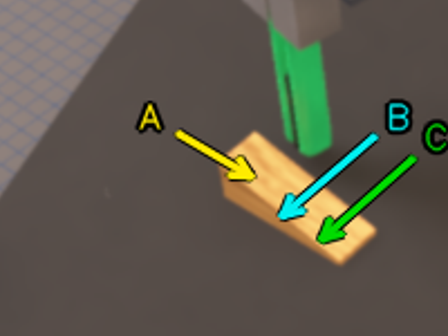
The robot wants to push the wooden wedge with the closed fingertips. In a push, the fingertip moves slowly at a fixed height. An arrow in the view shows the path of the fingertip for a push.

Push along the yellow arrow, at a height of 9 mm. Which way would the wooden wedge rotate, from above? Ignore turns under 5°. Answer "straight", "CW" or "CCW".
straight
